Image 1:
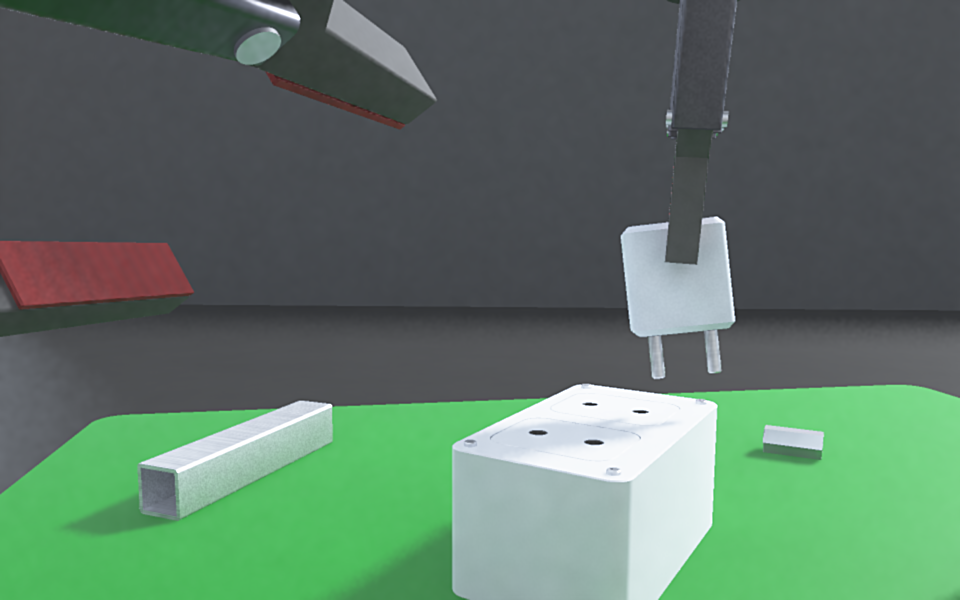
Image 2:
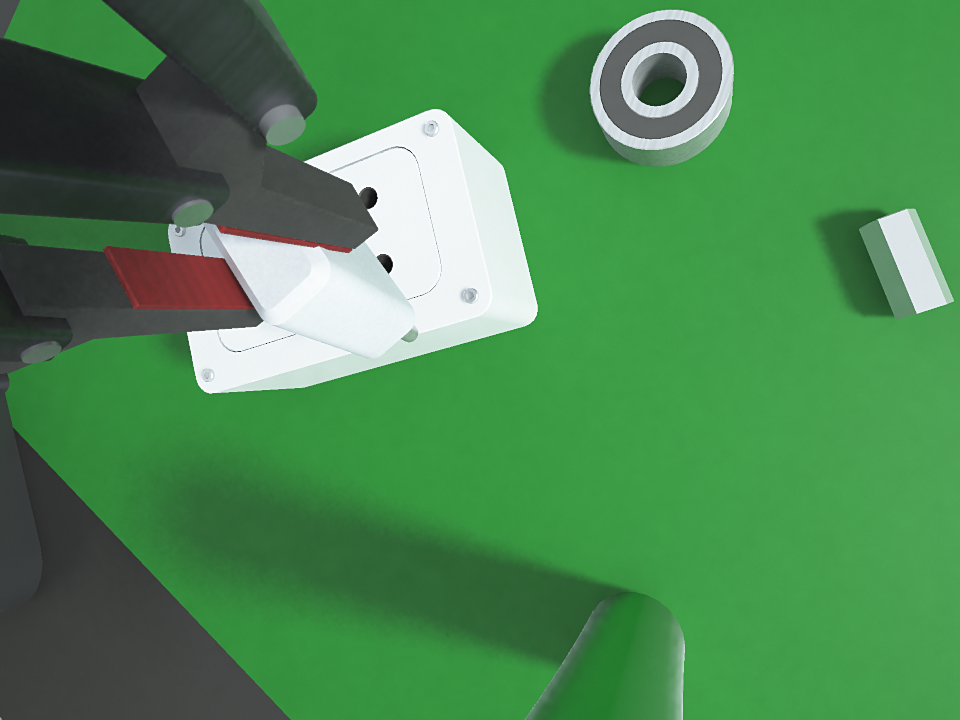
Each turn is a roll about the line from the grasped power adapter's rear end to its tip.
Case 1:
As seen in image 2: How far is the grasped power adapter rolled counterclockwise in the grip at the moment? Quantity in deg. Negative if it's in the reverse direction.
9
